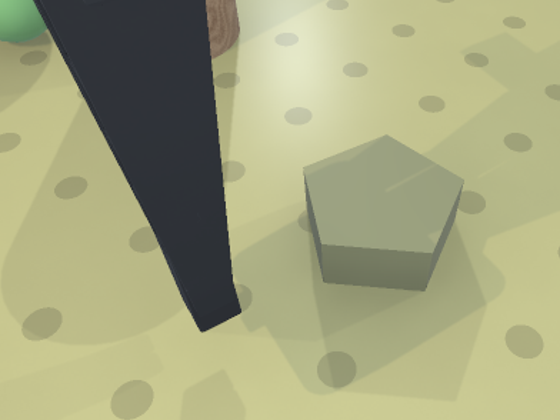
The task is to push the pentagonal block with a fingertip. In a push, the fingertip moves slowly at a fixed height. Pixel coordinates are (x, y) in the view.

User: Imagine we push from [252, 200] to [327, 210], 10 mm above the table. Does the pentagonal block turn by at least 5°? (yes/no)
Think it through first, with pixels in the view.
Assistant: In the view, it goes mostly right.
The center of mass is at [380, 213].
The push's line passes through the center of mass.
Pushing right, through the center of mass, slides it with almost no turn.
Answer: no
